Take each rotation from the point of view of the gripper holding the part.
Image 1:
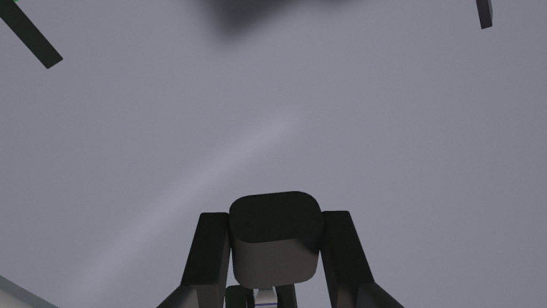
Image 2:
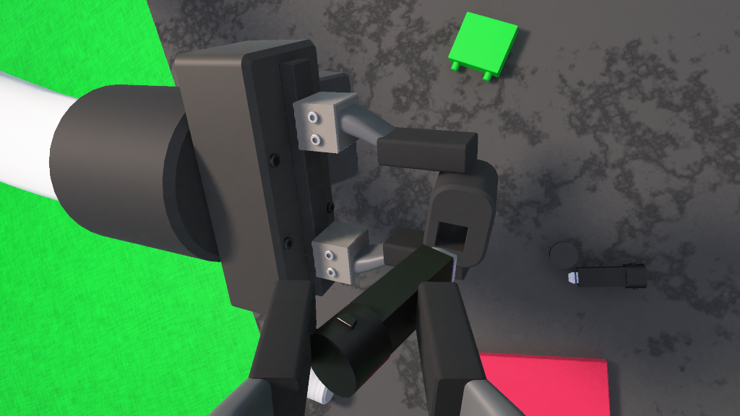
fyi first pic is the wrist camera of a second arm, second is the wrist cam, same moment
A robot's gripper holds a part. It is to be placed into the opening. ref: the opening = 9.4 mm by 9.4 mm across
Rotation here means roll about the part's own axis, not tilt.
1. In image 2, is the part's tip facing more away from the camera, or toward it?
Away
